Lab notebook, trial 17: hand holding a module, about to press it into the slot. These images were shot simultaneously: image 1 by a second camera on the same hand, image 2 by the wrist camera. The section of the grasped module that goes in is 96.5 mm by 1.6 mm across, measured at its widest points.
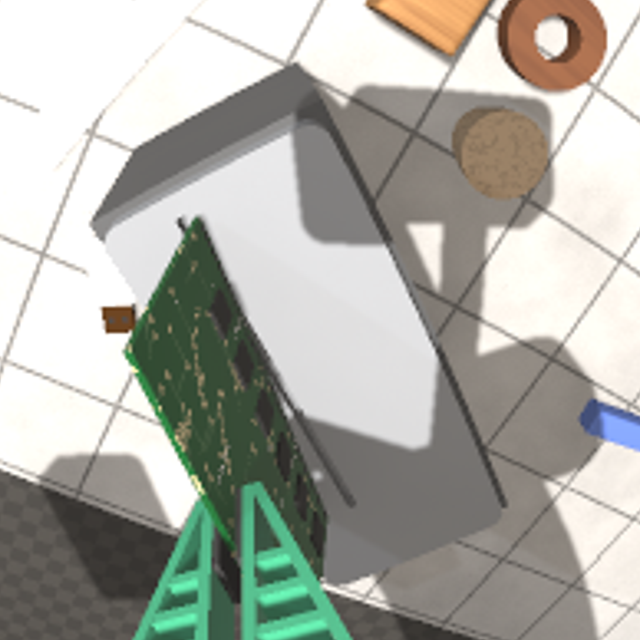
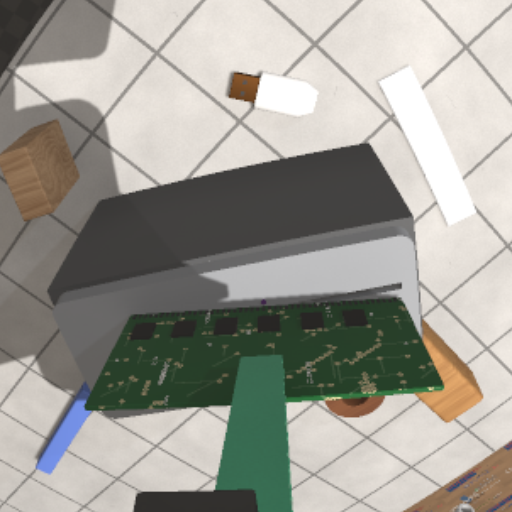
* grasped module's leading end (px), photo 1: (269, 384)
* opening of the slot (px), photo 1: (277, 378)
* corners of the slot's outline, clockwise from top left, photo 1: (178, 225), (188, 220), (355, 501), (347, 505)
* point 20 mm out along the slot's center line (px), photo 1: (280, 420)
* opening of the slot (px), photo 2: (266, 311)
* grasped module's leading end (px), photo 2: (264, 307)
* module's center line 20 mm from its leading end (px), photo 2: (263, 333)
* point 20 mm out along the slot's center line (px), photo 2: (267, 345)
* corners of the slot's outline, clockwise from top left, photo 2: (139, 331), (397, 283), (397, 289), (141, 337)
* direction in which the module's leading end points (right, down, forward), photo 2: [0.01, -0.41, 0.91]
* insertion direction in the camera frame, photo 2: [-0.02, -0.55, 0.84]
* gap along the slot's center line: 1.1 mm
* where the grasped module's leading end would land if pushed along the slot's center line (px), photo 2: (264, 306)
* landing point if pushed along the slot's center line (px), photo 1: (269, 381)

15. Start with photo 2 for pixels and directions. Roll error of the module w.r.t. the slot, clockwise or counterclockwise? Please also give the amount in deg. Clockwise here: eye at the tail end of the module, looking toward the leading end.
8° clockwise

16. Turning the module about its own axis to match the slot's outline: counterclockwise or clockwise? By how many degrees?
8° counterclockwise

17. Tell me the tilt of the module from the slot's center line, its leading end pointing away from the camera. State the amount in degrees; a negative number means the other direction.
9

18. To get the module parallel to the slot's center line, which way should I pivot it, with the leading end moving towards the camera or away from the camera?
towards

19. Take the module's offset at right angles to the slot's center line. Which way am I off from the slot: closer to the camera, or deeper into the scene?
Closer to the camera.

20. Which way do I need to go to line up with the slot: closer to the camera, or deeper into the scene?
Deeper into the scene.

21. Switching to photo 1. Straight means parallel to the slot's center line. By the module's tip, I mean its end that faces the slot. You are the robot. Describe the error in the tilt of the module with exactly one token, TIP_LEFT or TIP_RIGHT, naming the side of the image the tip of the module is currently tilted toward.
TIP_RIGHT

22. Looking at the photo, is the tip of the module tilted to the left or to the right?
To the right.
